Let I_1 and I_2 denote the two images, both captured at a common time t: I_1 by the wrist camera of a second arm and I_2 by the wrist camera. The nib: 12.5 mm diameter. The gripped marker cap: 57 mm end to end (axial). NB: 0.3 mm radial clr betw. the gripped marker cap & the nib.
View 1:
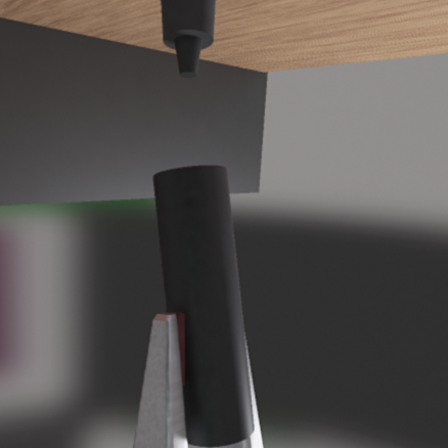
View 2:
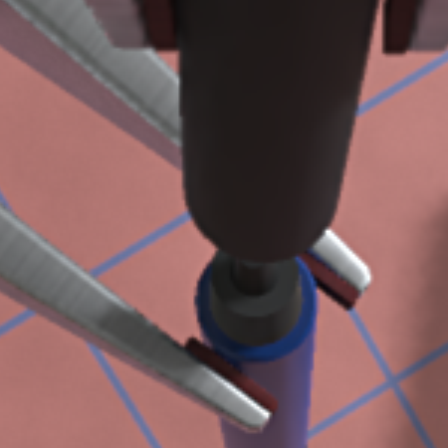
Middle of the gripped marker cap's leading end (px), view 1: (189, 172)
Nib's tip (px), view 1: (188, 74)
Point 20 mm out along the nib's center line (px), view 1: (188, 165)
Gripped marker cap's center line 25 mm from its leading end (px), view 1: (201, 284)
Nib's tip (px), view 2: (253, 251)
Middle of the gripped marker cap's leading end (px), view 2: (261, 188)
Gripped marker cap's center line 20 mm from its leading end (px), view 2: (270, 84)
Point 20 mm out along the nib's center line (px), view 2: (248, 187)
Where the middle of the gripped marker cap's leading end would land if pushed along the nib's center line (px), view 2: (264, 257)
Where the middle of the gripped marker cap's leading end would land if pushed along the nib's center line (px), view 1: (189, 77)
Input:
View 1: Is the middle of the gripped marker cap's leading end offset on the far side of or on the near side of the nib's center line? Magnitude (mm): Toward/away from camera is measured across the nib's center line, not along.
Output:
1.5 mm to the far side
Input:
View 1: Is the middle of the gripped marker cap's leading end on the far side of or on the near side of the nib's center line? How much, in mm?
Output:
1.5 mm to the far side
